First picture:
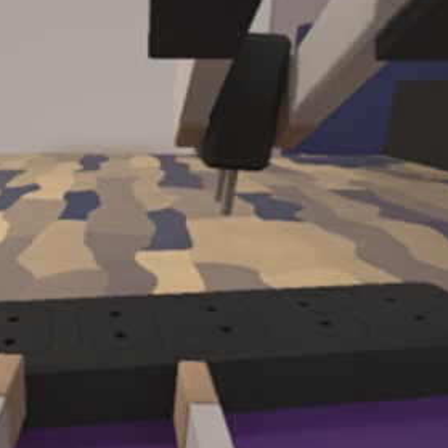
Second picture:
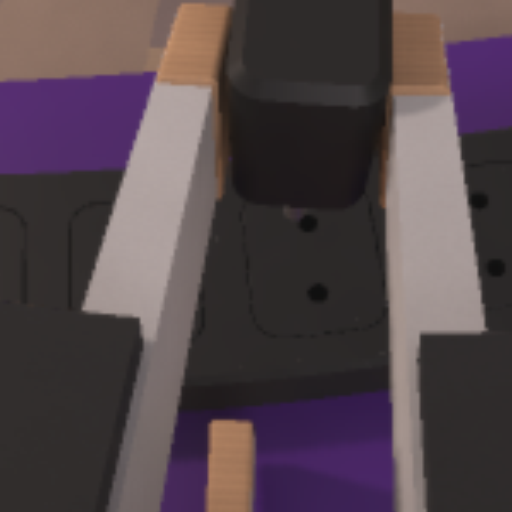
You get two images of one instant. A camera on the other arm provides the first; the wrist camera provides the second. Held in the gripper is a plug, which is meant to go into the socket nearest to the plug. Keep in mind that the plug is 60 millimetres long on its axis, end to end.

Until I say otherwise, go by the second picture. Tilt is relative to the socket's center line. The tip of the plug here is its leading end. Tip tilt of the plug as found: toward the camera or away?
As found, the tip is tilted 3° away from the camera.
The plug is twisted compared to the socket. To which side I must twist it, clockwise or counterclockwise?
Counterclockwise
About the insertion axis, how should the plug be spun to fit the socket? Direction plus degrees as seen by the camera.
CCW 10°
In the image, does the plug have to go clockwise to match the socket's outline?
No.
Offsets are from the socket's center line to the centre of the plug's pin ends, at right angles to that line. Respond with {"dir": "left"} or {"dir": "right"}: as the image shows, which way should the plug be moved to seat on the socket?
{"dir": "right"}
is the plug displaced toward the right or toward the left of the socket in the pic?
toward the left
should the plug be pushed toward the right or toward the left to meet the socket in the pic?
toward the right
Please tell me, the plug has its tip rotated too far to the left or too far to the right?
Too far to the left.
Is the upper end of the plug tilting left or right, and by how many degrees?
Right, 3 degrees
